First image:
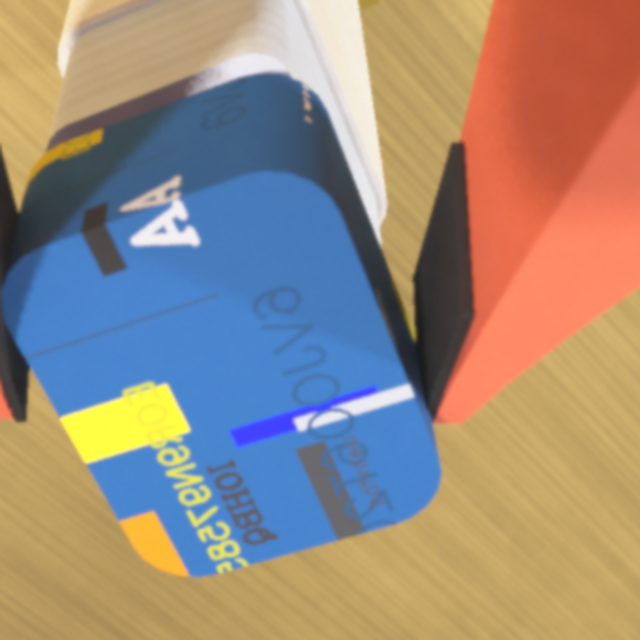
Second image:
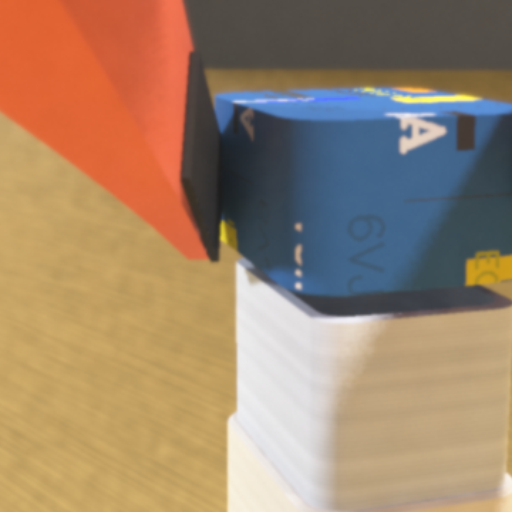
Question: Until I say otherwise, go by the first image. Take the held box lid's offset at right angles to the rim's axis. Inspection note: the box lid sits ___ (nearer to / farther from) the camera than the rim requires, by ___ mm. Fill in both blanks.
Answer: Farther from, 3.1 mm

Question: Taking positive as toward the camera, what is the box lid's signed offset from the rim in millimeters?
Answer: -3.1 mm

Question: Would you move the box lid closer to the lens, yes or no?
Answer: Yes

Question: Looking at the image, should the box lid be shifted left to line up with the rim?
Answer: Yes

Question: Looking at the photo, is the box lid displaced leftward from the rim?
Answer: No

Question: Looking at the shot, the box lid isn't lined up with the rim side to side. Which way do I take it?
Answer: Left

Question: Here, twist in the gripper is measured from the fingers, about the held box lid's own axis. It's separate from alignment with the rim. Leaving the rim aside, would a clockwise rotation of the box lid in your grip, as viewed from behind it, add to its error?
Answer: No

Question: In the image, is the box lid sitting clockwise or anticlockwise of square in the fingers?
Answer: anticlockwise
